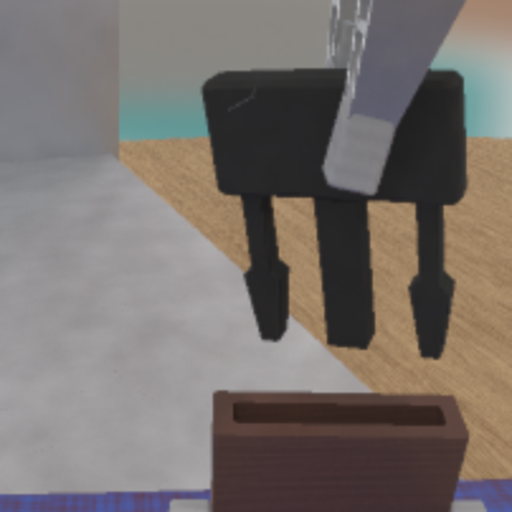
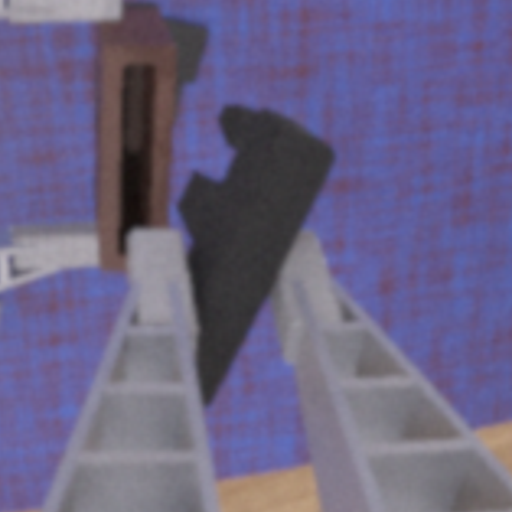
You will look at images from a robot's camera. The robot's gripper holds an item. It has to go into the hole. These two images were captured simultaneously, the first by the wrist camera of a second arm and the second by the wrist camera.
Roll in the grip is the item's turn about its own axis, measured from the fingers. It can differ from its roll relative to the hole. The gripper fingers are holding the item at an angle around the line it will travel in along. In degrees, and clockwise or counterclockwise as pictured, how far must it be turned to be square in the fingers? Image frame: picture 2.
24 degrees, counterclockwise
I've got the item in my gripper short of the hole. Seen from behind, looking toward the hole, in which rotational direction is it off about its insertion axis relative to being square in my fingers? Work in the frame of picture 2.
Clockwise
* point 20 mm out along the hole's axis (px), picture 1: (353, 312)
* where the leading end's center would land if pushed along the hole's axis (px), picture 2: (193, 176)
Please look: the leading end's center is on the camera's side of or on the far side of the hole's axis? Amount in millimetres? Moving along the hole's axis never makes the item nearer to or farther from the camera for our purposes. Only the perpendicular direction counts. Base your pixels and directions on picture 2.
far side, 5.1 mm
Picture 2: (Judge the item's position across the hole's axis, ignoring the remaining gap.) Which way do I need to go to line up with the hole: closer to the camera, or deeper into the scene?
Closer to the camera.
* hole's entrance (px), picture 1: (340, 413)
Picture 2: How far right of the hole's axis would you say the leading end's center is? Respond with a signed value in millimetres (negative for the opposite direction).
+9.4
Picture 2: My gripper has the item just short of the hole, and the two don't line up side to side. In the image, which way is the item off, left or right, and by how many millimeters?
Right, 9.4 mm
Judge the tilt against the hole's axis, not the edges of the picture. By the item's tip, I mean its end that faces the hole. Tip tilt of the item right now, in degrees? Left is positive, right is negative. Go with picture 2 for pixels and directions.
+3°
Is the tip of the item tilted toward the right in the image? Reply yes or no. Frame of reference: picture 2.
no
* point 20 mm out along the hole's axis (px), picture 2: (144, 207)
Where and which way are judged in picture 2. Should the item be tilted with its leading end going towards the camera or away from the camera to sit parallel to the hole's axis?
towards
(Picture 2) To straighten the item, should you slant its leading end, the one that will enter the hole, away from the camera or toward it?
toward
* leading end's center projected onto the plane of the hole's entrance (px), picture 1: (346, 380)
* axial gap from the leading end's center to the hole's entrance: 8.4 mm
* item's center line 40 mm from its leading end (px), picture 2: (236, 258)
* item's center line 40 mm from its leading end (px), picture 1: (333, 123)
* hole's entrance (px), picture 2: (136, 163)
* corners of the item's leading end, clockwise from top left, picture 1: (270, 324), (446, 342), (440, 360), (259, 340)
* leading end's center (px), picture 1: (351, 341)
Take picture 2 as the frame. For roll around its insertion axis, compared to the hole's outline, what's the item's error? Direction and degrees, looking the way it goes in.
Clockwise 24°
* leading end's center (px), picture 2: (198, 194)
